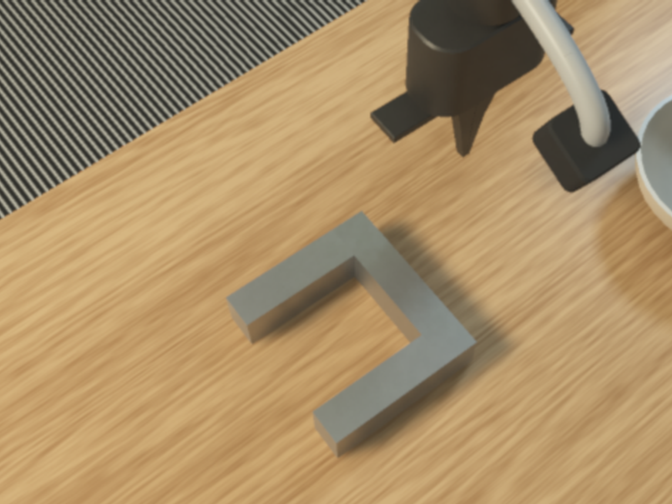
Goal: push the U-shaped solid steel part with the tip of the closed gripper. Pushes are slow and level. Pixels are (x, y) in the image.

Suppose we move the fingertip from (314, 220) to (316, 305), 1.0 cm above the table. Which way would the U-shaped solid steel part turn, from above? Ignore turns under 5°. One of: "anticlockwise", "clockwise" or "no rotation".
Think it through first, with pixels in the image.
In the image, it goes mostly down.
The center of mass is at (363, 320).
The push's line passes left of the center of mass.
Pushing down, left of the center of mass, turns it counterclockwise.
Answer: anticlockwise
